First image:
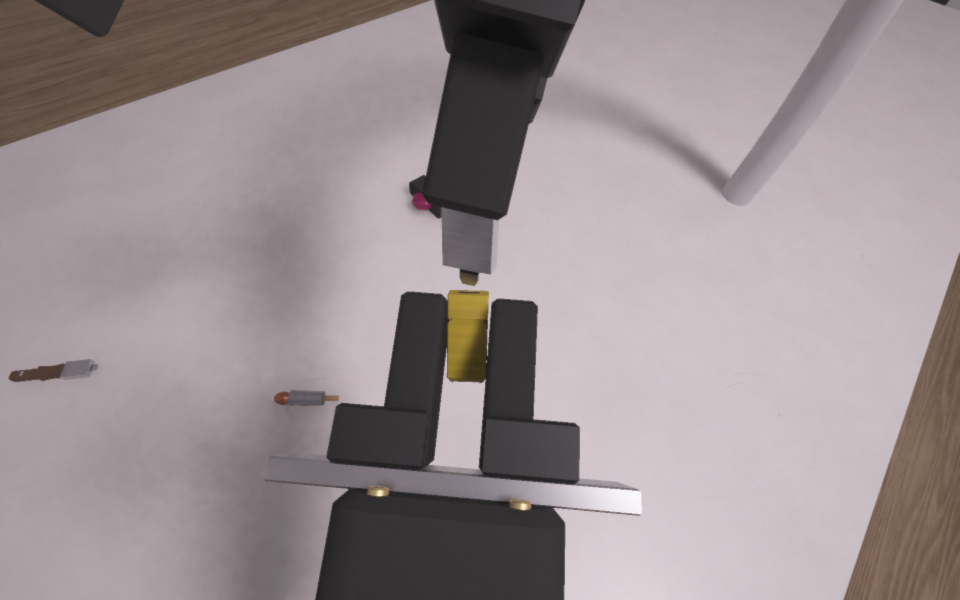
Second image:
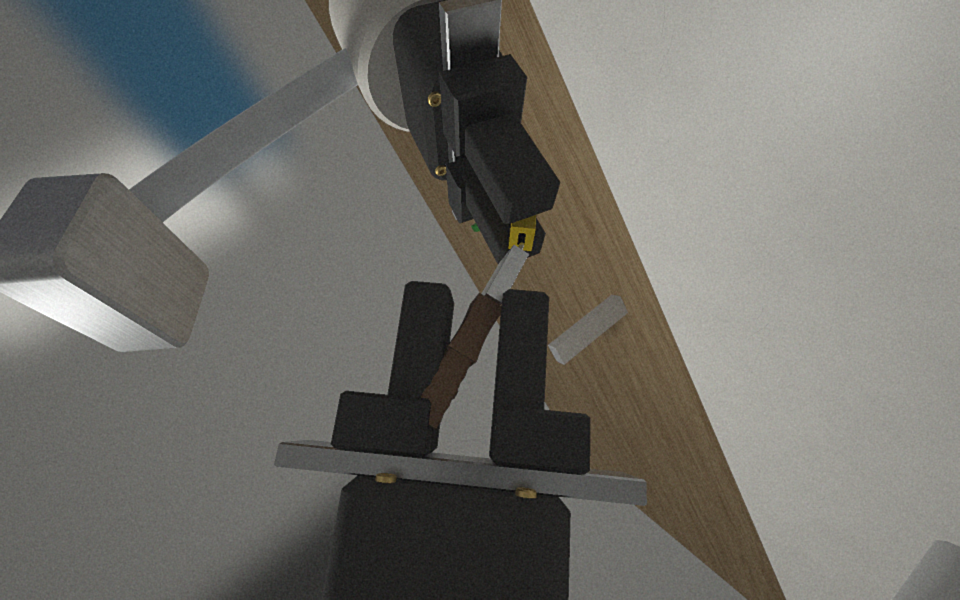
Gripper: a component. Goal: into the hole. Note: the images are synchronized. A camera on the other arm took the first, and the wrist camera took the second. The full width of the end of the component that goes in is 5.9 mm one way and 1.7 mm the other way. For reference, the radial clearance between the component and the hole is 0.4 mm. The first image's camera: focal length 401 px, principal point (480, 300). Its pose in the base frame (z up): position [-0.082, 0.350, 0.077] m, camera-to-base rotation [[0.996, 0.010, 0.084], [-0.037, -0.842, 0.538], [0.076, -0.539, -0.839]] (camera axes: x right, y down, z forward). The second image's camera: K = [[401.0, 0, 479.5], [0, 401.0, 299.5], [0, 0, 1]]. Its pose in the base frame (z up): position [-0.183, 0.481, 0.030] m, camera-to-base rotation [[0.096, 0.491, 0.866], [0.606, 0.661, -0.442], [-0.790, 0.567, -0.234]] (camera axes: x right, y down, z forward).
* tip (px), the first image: (469, 284)
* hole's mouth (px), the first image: (468, 292)
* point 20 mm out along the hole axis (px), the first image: (470, 225)
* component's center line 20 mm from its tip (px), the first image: (470, 220)
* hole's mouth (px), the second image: (521, 239)
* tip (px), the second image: (520, 245)
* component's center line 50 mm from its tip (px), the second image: (448, 375)
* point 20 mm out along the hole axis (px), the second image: (516, 290)
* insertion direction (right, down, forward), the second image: [0.12, -0.87, 0.48]
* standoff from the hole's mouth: 2.6 mm
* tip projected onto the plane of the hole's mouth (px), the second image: (521, 239)
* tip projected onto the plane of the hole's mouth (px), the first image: (469, 292)

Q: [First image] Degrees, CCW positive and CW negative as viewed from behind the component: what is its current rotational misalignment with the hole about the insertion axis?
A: -18°

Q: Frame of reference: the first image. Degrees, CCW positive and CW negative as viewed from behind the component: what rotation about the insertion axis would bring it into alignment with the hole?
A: 18°

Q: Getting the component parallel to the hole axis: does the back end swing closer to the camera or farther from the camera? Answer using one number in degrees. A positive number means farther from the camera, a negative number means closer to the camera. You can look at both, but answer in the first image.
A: 20

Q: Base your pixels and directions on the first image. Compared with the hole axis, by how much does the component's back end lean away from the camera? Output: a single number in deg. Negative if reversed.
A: -20

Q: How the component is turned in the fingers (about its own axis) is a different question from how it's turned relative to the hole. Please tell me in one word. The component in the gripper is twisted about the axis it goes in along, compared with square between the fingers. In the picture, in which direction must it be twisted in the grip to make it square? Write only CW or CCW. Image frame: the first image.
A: CCW

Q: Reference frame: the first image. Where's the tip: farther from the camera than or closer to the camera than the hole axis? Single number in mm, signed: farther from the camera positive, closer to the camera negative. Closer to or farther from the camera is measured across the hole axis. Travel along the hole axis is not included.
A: -0.1
